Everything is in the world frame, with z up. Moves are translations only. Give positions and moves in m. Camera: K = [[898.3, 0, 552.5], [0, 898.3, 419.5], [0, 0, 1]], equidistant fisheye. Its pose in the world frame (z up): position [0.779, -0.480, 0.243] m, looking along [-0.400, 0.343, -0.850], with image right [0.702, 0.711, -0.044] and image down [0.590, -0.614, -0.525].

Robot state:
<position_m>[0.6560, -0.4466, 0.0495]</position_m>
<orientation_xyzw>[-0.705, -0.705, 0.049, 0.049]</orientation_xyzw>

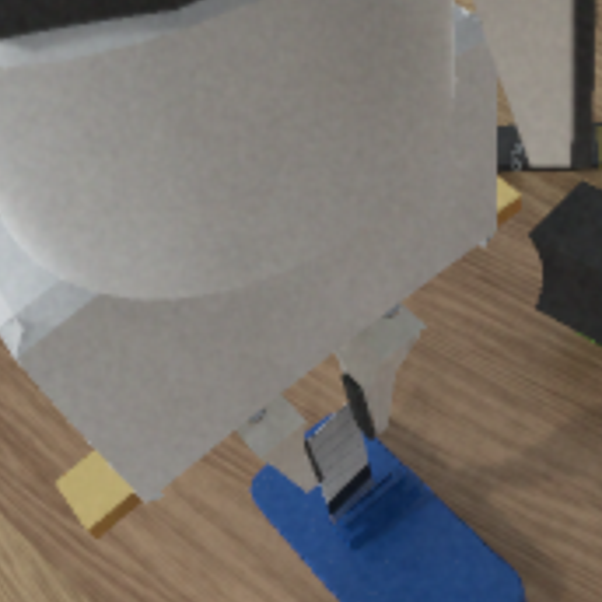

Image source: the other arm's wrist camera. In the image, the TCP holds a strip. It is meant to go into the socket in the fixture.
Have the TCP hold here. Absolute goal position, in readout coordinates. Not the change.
[0.6560, -0.4466, 0.0495]

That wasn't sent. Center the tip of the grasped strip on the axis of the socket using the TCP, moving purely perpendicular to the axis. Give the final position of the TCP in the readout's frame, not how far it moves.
[0.6559, -0.4416, 0.0495]
